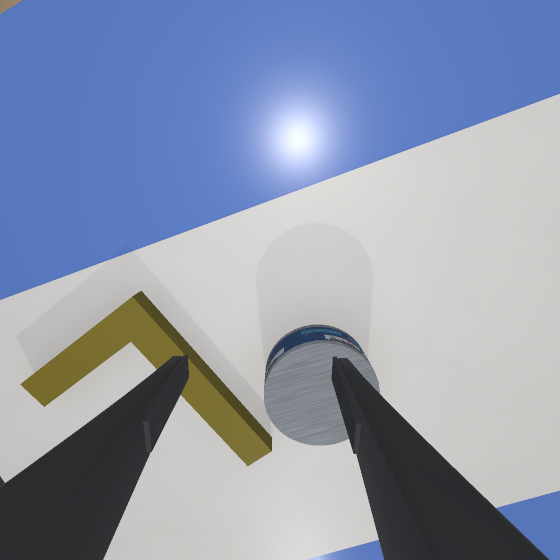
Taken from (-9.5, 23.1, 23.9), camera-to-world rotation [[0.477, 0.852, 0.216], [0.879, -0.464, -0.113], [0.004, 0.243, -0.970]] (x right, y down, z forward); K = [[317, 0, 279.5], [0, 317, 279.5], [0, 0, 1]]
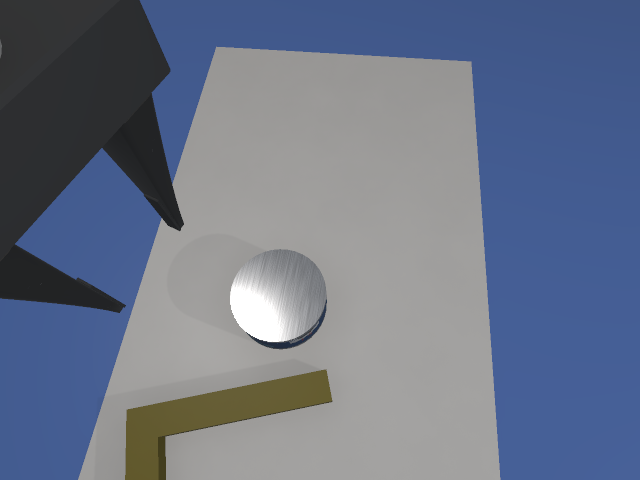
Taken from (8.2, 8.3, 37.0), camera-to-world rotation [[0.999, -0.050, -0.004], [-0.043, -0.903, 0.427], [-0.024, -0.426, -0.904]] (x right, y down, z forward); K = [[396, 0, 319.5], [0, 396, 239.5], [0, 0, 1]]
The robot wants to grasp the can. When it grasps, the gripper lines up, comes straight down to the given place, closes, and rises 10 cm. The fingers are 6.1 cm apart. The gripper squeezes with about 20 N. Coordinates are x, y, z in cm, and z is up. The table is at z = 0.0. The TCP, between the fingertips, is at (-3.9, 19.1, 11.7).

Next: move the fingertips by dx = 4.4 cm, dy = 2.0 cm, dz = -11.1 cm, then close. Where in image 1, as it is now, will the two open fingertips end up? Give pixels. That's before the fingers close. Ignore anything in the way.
(278, 327) and (355, 328)

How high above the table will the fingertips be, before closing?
0.6 cm

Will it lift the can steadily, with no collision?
No.

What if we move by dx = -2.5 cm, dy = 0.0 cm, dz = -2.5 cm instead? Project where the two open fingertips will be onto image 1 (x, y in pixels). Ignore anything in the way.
(175, 299) and (300, 300)

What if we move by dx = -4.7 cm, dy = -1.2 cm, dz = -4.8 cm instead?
(147, 263) and (259, 265)

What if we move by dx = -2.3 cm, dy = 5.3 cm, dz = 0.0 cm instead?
(273, 260) and (428, 262)

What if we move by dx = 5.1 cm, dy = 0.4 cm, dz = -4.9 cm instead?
(261, 389) and (362, 390)
